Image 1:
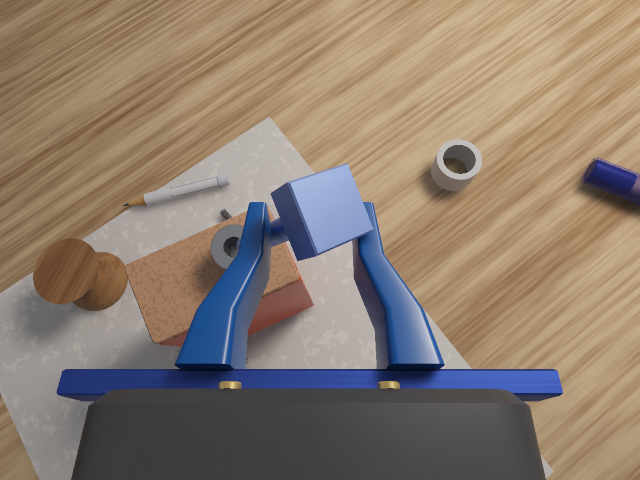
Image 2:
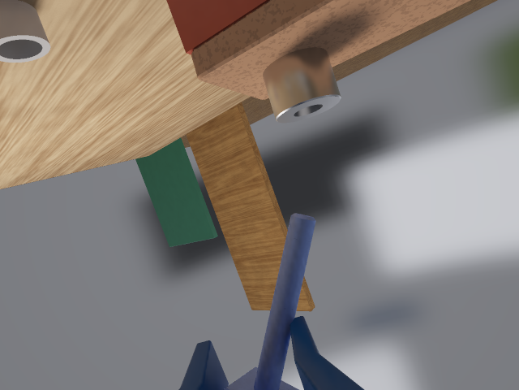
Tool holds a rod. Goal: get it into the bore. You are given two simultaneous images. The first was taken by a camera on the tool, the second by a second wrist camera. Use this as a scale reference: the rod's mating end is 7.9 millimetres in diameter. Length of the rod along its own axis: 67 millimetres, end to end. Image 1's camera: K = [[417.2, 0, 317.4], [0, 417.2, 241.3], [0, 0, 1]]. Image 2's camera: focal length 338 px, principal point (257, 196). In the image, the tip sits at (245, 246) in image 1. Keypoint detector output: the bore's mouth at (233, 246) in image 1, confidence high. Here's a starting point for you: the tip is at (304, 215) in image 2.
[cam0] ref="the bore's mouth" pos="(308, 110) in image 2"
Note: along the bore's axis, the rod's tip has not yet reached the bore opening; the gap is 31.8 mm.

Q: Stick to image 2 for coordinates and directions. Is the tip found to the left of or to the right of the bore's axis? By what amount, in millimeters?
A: 10.7 mm left

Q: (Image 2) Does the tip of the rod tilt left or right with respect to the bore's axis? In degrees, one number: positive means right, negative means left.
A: 29

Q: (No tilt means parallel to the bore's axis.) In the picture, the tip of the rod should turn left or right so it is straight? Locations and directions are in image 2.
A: left

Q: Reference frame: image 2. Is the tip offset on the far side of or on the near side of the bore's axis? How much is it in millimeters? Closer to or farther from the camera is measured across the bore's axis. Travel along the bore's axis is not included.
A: 5.3 mm to the near side

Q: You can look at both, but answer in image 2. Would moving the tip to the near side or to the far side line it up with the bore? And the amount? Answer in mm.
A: 5.3 mm to the far side
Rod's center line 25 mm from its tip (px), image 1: (269, 235)
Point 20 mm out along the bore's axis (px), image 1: (224, 240)
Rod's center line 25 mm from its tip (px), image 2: (286, 293)
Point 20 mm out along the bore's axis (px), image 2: (326, 169)
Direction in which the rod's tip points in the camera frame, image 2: [0.21, -0.98, -0.02]
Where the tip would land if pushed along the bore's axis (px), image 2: (274, 117)
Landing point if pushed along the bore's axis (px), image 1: (257, 256)

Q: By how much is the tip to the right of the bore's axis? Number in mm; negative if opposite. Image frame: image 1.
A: 11.1
